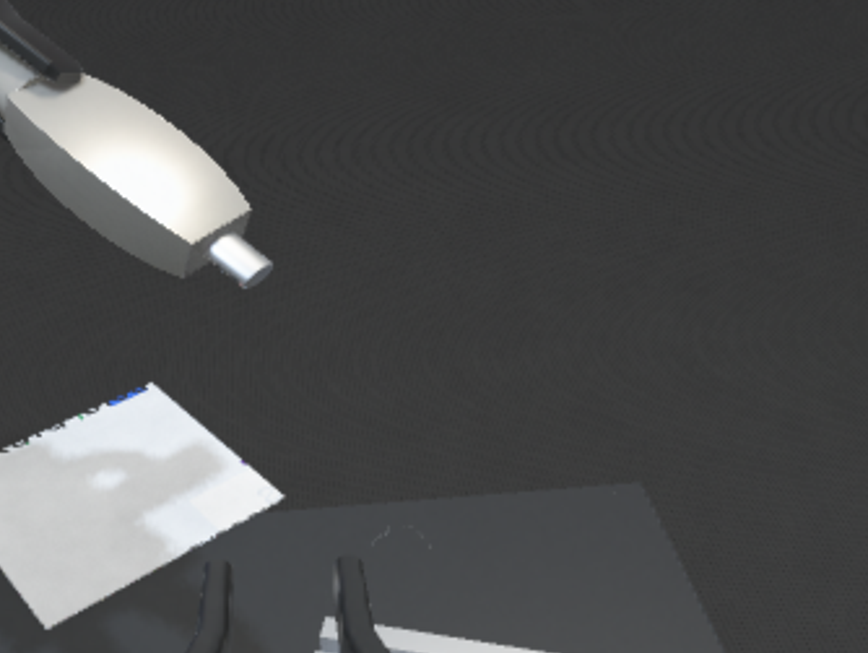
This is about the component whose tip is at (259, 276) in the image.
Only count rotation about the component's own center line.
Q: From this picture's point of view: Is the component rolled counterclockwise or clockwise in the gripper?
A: Counterclockwise

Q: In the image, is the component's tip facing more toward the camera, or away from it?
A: Toward
